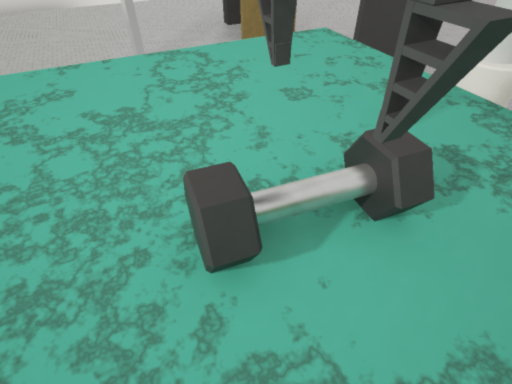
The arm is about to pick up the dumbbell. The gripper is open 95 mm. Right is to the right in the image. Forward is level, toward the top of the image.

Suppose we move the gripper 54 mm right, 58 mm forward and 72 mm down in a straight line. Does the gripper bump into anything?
Yes.
